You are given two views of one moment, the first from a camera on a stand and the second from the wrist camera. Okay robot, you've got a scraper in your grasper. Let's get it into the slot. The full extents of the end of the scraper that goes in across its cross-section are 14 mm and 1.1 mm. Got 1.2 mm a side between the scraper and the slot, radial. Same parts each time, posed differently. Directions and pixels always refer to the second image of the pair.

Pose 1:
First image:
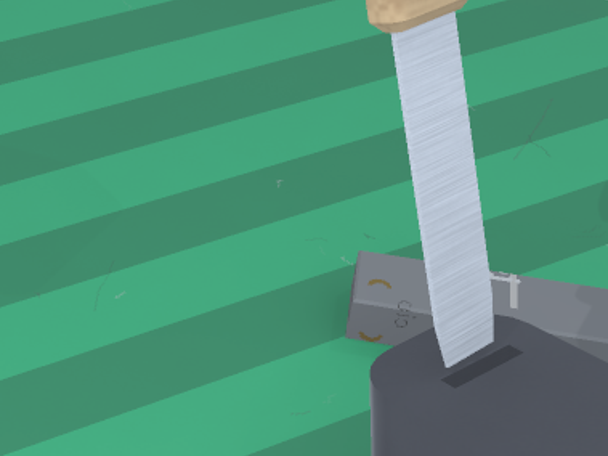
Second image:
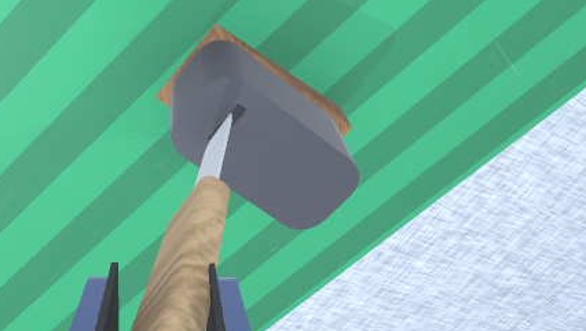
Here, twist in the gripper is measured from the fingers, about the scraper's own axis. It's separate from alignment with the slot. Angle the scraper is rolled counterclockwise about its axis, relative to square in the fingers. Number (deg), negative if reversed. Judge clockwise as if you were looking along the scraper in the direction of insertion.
-32.0
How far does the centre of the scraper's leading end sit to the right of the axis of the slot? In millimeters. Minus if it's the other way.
-2.2
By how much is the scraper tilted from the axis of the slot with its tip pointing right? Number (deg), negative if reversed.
7.4
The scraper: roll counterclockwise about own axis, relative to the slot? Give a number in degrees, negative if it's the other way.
5.5
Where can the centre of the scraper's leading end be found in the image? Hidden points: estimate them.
[220, 127]

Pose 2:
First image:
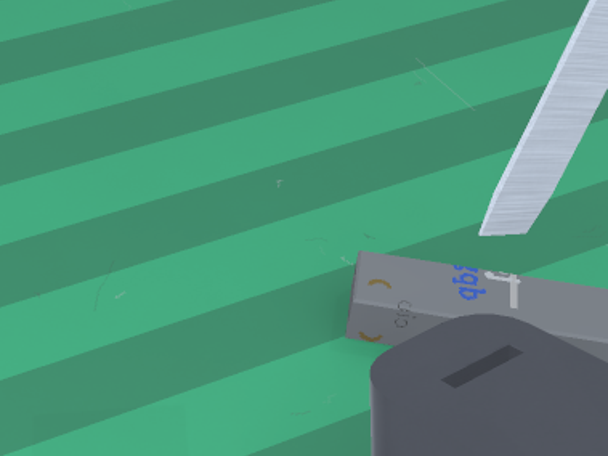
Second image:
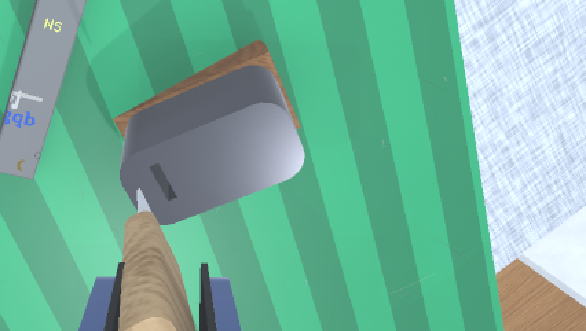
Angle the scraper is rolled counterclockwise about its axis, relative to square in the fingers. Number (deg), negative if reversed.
25.8
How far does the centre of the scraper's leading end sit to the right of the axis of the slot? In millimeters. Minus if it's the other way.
-5.4
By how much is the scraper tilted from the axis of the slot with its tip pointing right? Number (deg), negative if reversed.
-2.5
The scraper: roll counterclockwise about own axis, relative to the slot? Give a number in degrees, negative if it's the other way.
-0.7
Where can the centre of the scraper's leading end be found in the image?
[146, 204]
